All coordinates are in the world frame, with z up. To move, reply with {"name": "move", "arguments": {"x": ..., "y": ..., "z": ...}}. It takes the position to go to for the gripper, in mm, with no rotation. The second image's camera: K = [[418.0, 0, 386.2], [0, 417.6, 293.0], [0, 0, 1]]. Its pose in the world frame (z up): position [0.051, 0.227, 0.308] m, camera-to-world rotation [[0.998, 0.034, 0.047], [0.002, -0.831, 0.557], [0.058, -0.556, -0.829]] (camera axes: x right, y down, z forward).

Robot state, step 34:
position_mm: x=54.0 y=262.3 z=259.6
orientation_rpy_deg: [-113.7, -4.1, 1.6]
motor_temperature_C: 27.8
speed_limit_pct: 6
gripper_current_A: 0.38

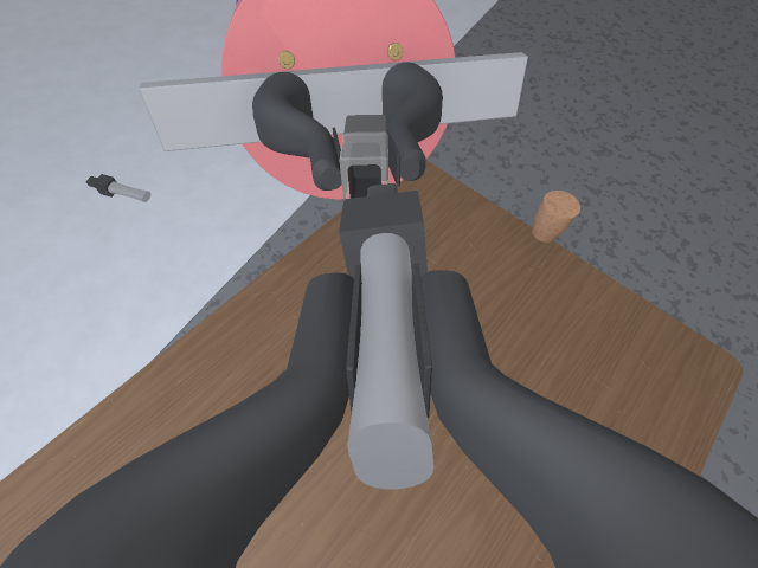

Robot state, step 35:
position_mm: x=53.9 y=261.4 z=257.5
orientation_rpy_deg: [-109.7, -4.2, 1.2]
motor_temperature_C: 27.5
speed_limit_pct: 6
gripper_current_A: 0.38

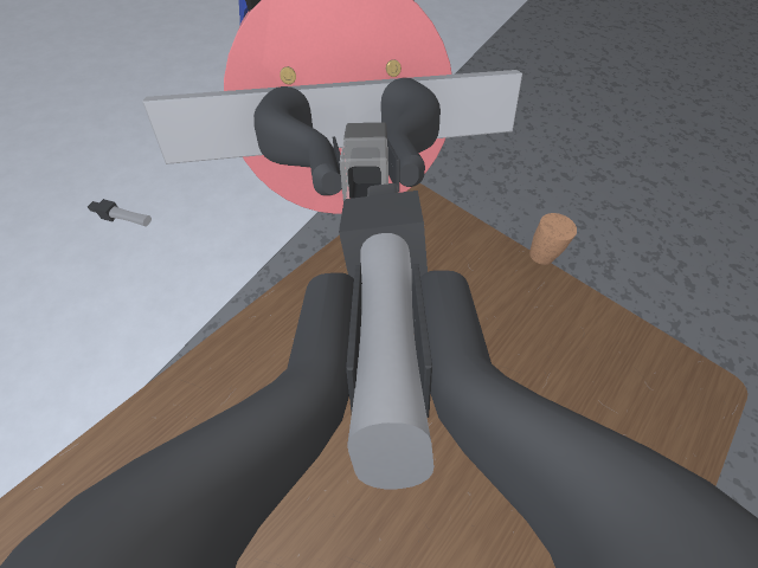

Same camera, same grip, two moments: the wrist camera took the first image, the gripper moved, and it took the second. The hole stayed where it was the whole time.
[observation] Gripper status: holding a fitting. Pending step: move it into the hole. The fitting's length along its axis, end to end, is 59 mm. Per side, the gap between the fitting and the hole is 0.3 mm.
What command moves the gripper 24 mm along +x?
{"name": "move", "arguments": {"x": 77.9, "y": 261.4, "z": 257.5}}
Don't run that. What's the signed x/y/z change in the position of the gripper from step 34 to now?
x=-0.1 y=-0.9 z=-2.1
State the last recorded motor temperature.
27.5 C
